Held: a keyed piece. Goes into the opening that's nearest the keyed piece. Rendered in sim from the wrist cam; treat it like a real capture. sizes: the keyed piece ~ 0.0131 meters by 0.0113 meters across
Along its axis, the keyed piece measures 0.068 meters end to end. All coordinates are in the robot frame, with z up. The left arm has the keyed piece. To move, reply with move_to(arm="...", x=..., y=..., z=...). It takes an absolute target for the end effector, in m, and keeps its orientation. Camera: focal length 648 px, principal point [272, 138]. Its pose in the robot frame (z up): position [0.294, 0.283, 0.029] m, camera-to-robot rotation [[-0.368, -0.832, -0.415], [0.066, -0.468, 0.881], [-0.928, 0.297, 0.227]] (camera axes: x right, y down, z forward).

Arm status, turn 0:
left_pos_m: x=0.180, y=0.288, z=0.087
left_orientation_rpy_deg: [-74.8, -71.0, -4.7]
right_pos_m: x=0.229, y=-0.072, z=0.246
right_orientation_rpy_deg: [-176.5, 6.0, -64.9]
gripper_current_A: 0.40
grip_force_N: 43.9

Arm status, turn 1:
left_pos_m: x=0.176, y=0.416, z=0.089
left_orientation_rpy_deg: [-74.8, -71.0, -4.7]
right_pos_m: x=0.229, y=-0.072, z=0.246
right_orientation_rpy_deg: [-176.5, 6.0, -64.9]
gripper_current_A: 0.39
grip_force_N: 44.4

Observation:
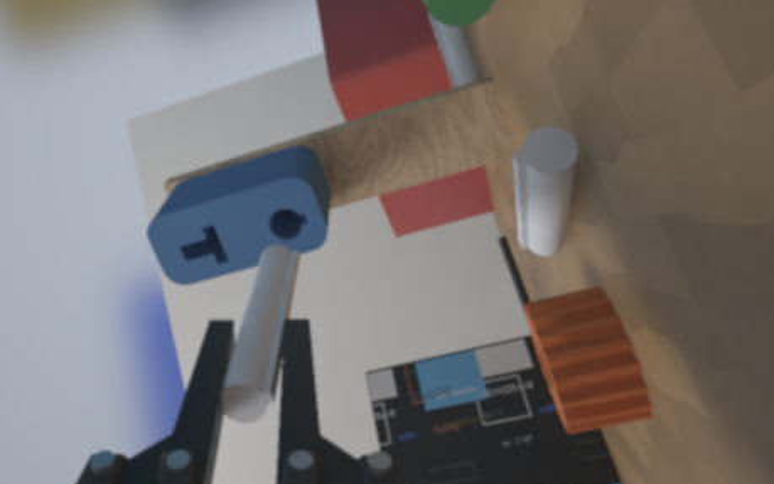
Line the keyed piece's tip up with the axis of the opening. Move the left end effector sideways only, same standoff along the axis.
move_to(arm="left", x=0.176, y=0.416, z=0.089)
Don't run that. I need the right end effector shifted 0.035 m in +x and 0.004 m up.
move_to(arm="right", x=0.264, y=-0.072, z=0.250)
